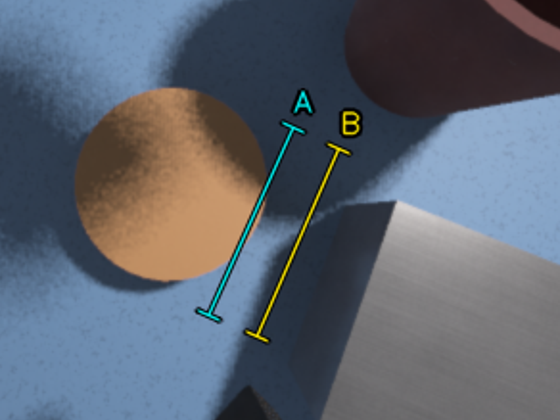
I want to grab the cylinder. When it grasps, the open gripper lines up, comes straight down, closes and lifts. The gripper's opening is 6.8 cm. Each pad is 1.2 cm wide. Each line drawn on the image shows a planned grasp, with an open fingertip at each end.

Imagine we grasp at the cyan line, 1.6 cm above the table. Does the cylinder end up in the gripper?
No.
